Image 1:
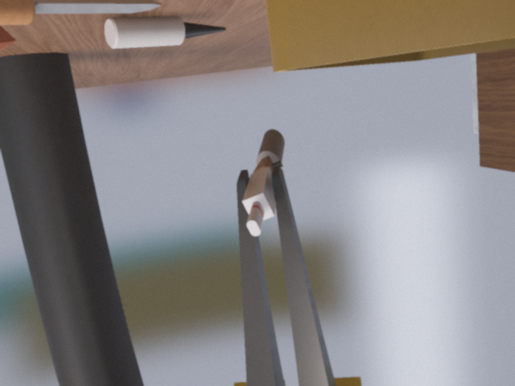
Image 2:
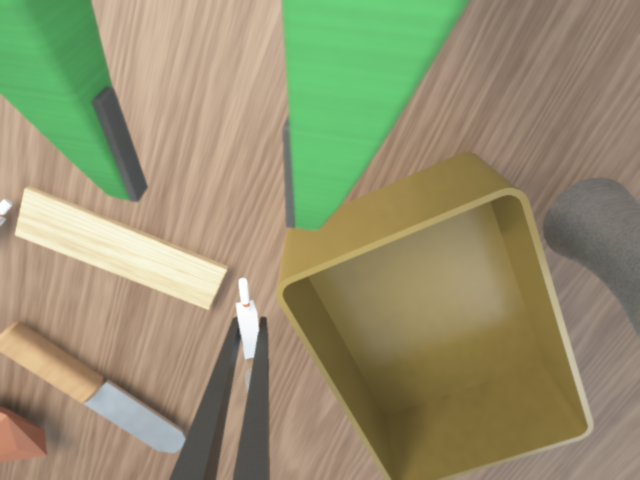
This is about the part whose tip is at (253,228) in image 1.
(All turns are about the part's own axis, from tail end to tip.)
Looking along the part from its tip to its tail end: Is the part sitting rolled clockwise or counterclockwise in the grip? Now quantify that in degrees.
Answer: counterclockwise, 17°
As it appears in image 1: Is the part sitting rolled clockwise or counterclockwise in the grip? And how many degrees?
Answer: counterclockwise, 17°
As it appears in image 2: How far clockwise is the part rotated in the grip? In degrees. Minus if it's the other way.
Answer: -17
